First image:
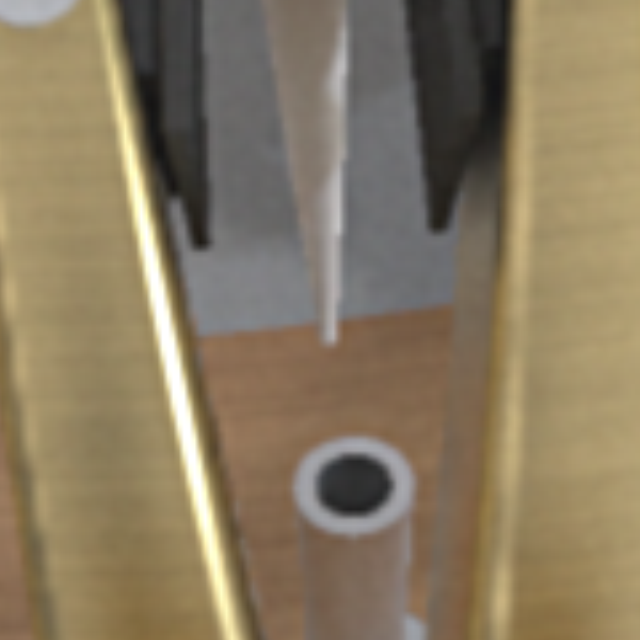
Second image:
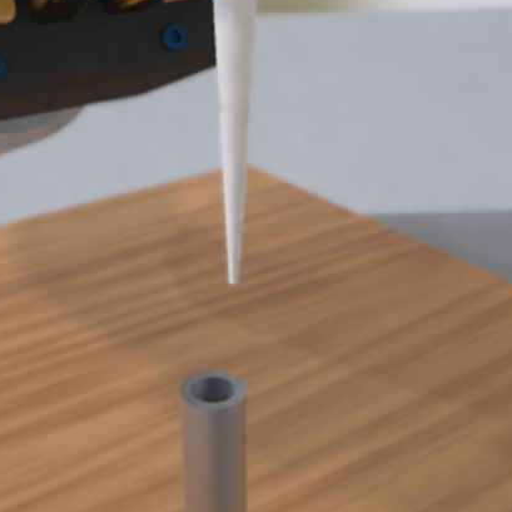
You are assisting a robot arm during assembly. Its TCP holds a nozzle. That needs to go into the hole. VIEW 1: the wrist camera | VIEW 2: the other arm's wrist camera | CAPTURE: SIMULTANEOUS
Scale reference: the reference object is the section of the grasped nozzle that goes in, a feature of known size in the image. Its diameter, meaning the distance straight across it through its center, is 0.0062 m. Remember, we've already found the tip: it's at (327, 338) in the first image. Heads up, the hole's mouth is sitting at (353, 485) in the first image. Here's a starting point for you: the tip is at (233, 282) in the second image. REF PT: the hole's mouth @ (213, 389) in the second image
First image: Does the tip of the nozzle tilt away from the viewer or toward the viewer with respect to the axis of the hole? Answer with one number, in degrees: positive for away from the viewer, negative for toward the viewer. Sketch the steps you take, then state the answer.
If it were straight, the nozzle would be seen about 34° from end-on
It's seen about 34° from end-on
Its upper end leans 34 - 34 = 0°
Answer: 0

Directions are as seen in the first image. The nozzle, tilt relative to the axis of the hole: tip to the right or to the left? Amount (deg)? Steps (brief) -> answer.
Tip at (327, 338)
30 mm back along its center line: (310, 83)
If it were straight, that would be at (317, 82)
The difference has a component of 6.7 px to the left
At about 15.78 px/mm, that's 6.7 / 15.78 = 0.4 mm
Its upper end leans asin(0.4 / 30) = 1° that way, so its tip points to the right
Answer: Right, 1 degree

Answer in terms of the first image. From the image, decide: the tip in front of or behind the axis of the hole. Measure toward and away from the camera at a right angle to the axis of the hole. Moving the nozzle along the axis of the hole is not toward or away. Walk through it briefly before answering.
The first image: tip at (327, 338), hole at (353, 485)
The second image: tip at (233, 282), hole at (213, 389)
Let g be the gap along the axis, d the offset away from the first image's camera, and s the offset to the right in the first image
s ≈ -1.8 mm
In the first image it looks 11.7 mm out along the axis: 0.48 g + 0.88 d + 0.01 s = 11.7
In the second image it looks 14.2 mm out along the axis: 0.83 g - 0.5 d - 0.25 s = 14.2
Solving: g = 18.5 mm, d = 3.2 mm
Answer: Behind

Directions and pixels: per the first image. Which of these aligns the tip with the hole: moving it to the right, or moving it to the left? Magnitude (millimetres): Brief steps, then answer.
Tip at (327, 338), hole at (353, 485)
Gap along the axis ≈ 18.5 mm
Pushed straight in, it lands at (331, 453)
Its miss has a component of 21.6 px to the left
Scale that way ≈ 12.09 px/mm
Offset = 21.6 / 12.09 = 1.8 mm
Answer: Right, 1.8 mm
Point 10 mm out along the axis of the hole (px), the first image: (353, 427)
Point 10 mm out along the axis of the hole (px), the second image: (211, 329)
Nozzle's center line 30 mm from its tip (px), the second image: (234, 62)
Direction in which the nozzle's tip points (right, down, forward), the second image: [0.02, 0.93, 0.38]
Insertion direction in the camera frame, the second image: [0.03, 0.92, 0.38]
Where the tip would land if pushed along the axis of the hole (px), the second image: (235, 397)
